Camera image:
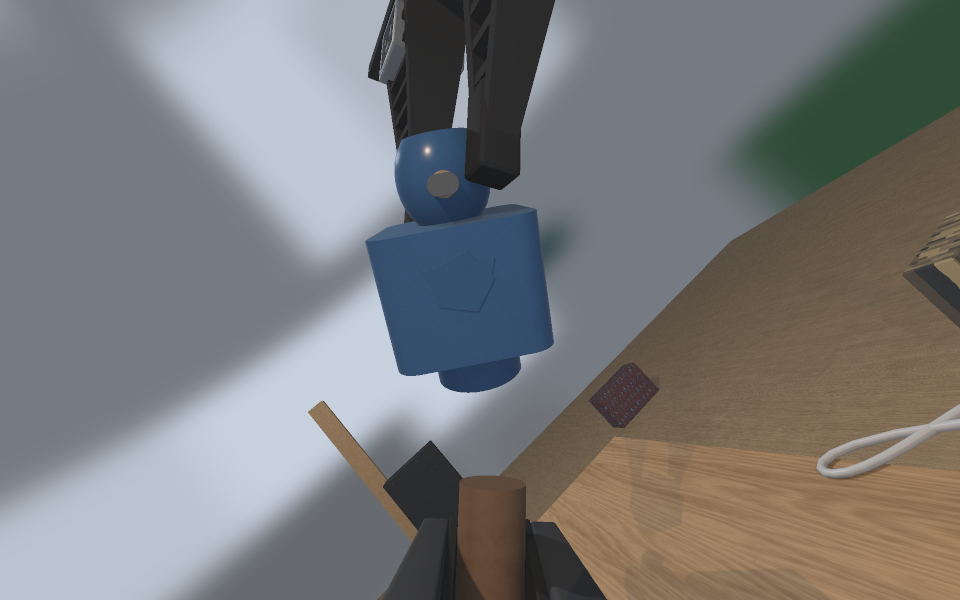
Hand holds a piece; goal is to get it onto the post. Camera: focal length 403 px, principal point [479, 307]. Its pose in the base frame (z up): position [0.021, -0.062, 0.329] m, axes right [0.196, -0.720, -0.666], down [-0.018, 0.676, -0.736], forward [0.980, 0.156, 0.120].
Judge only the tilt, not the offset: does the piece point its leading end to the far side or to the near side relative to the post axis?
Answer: far side
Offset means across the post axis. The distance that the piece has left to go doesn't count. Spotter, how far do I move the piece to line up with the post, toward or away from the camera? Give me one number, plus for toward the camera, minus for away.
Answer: -2 mm
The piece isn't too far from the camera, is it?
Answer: No, it isn't.
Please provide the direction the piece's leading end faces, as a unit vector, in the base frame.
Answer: [0.30, 0.56, -0.77]
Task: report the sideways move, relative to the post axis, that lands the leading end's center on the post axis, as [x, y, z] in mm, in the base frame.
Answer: [2.4, -1.9, -2.5]
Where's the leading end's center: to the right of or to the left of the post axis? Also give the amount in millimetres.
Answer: left, 3 mm
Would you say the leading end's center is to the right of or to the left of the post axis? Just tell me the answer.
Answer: left
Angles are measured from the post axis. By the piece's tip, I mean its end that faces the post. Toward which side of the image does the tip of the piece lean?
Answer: Right
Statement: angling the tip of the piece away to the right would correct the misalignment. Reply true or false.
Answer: false
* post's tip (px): [492, 482]
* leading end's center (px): [480, 372]
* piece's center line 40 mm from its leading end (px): [444, 187]
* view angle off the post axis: 78.1°
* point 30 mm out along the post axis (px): [496, 343]
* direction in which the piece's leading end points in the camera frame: [0.17, 0.94, 0.29]
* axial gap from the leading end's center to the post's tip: 23 mm
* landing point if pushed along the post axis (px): [476, 483]
